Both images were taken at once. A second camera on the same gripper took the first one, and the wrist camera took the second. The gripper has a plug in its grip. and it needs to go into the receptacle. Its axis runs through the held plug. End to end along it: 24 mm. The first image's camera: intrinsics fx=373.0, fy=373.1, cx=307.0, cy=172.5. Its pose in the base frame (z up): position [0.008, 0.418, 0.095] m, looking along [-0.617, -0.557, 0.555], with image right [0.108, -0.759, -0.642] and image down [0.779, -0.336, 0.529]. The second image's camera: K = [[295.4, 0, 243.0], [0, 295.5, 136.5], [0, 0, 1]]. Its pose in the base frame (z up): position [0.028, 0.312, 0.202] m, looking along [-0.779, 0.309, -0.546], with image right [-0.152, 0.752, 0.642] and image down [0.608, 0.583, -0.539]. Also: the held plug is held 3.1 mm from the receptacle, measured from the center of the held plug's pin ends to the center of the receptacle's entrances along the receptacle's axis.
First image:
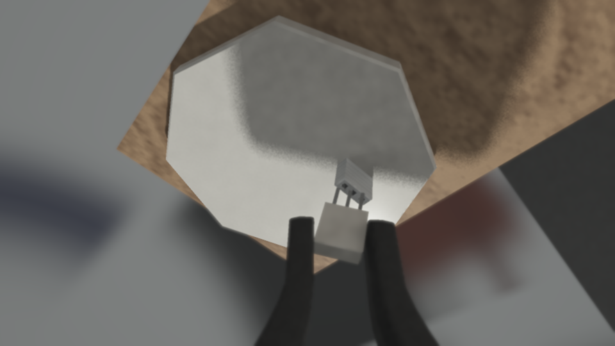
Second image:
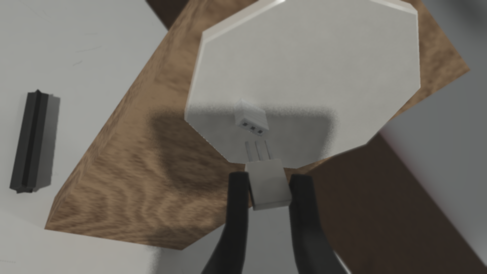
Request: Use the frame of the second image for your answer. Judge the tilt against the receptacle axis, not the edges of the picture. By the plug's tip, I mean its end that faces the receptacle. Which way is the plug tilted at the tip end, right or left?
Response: Left

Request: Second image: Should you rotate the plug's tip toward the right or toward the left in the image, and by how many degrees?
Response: Toward the right, 4°

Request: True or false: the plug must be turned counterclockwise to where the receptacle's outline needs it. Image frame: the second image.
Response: False

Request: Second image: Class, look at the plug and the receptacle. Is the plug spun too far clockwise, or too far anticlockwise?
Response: anticlockwise

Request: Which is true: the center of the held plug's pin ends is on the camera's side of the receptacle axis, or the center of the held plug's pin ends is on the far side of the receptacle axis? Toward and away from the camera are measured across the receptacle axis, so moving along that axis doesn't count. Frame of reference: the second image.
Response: far side

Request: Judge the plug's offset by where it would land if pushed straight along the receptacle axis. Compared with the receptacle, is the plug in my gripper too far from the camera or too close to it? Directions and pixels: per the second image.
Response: It's too far from the camera.

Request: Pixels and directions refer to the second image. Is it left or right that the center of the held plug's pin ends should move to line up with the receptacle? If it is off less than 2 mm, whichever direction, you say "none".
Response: none

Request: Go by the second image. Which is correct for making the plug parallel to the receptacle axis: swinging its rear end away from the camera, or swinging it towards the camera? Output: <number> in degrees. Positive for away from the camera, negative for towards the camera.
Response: -4

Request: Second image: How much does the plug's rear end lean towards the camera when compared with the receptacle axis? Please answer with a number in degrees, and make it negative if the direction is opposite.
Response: -4
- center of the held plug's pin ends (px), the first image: [350, 191]
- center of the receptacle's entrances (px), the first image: [353, 193]
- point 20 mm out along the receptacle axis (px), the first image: [348, 245]
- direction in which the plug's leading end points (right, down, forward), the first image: [0.23, -0.56, 0.80]
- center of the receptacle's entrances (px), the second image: [252, 128]
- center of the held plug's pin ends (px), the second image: [256, 141]
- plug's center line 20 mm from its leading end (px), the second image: [270, 194]
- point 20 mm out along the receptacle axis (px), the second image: [261, 178]
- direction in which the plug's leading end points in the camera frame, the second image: [-0.18, -0.80, 0.57]
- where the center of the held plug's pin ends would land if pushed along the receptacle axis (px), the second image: [255, 134]
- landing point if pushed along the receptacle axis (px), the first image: [351, 184]

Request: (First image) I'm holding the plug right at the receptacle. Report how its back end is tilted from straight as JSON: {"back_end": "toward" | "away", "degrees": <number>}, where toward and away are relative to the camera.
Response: {"back_end": "toward", "degrees": 4}

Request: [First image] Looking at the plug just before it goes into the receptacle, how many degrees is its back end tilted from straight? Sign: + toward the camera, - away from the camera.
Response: +4°
